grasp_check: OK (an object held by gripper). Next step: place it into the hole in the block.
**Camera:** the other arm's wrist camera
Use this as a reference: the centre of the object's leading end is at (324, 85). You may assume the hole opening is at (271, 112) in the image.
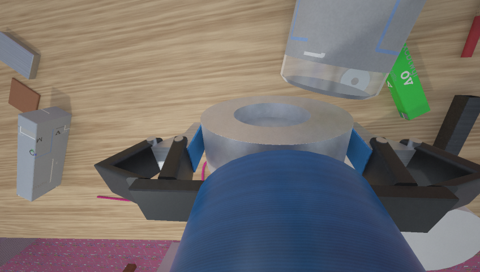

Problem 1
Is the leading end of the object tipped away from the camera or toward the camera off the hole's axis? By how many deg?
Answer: 2° away

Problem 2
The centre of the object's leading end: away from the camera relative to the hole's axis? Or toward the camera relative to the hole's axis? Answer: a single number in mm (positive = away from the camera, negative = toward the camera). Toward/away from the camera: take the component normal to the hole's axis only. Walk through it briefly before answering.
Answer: Leading end at (324, 85), hole at (271, 112)
Gap along the axis ≈ 18.0 mm
Pushed straight in, it lands at (319, 121)
Its miss has a component of 5.5 px toward the camera
Scale that way ≈ 0.58 px/mm
Offset = 5.5 / 0.58 = 9.5 mm
So: -9.5

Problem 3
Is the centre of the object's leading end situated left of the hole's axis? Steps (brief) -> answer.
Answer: Leading end at (324, 85), hole at (271, 112)
Gap along the axis ≈ 18.0 mm
Pushed straight in, it lands at (319, 121)
Its miss has a component of 48.2 px right
Scale that way ≈ 1.84 px/mm
Offset = 48.2 / 1.84 = 26.2 mm
So: no

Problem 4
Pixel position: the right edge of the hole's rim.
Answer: (310, 114)

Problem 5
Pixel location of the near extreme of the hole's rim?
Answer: (264, 126)

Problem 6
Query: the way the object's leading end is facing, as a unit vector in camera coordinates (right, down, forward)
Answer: [-0.13, 0.86, 0.48]

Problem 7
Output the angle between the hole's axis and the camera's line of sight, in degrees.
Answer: 72

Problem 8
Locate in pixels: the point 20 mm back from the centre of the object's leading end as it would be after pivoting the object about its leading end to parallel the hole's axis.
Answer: (331, 37)
